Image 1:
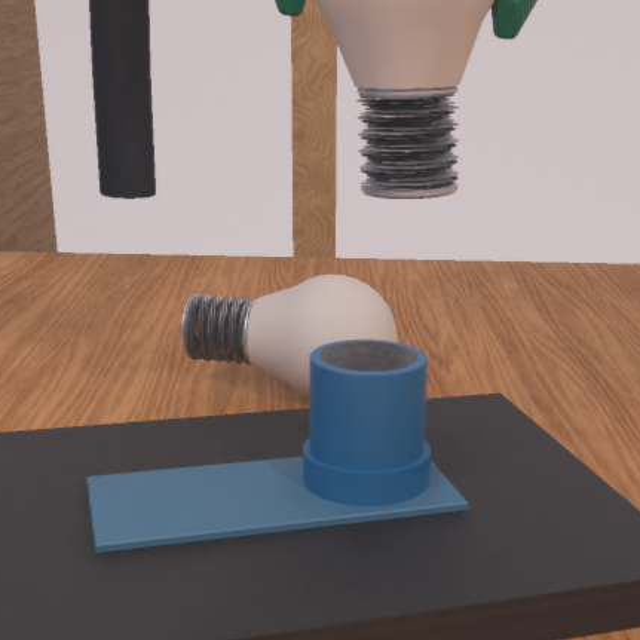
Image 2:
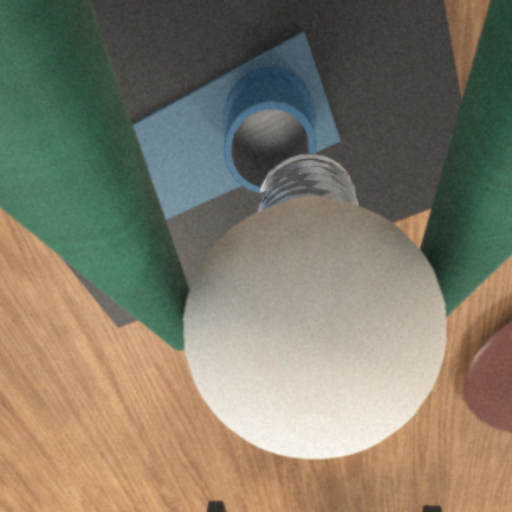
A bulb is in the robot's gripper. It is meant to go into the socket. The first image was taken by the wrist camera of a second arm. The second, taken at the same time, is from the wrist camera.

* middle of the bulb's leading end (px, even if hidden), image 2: (306, 198)

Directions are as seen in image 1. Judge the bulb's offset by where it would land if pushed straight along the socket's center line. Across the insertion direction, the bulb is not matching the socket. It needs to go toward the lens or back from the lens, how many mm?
Toward the lens, 2.1 mm.
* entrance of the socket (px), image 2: (269, 150)
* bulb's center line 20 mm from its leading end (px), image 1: (407, 110)
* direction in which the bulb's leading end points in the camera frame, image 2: [0.11, -0.66, 0.74]
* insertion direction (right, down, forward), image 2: [0.05, -0.66, 0.75]
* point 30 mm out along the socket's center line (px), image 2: (271, 188)

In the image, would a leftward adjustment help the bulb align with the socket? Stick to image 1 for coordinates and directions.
Yes

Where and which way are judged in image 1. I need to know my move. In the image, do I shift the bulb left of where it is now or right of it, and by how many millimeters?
Left of it, 9.7 mm
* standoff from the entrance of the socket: 43.7 mm
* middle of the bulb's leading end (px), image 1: (409, 191)

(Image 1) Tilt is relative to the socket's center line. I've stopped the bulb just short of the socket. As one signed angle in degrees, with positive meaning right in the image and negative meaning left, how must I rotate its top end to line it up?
3°

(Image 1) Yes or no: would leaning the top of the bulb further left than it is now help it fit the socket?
no
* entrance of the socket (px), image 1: (368, 355)
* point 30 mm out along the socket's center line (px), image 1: (370, 245)
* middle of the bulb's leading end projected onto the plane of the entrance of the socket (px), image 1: (404, 354)
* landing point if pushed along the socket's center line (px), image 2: (298, 140)
